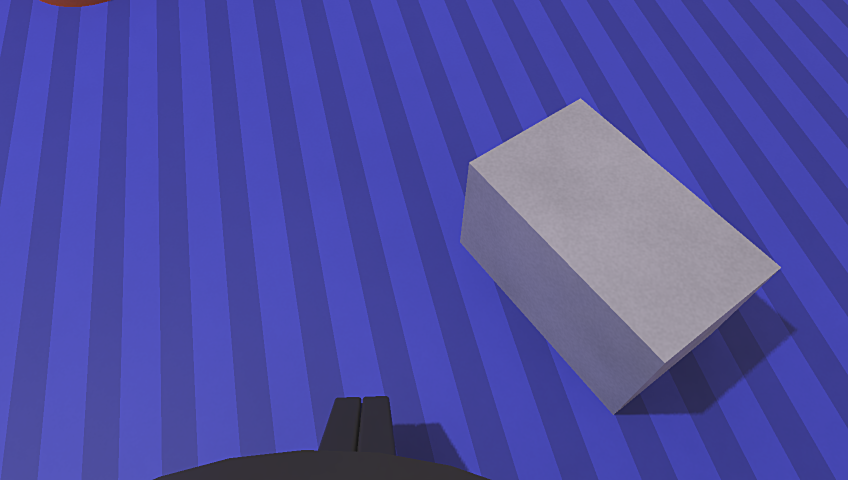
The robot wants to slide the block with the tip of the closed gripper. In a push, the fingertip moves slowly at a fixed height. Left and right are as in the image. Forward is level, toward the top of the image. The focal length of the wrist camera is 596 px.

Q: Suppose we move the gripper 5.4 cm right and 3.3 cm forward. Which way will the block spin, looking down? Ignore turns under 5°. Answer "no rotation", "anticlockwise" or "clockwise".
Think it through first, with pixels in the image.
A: The push goes from (363, 425) to (600, 284).
In the image, it goes mostly right.
The center of mass is at (596, 252). Projected to the push's height, it's at (594, 256).
The push's line passes below the center of mass.
Pushing right, below the center of mass, turns it counterclockwise.
Answer: anticlockwise
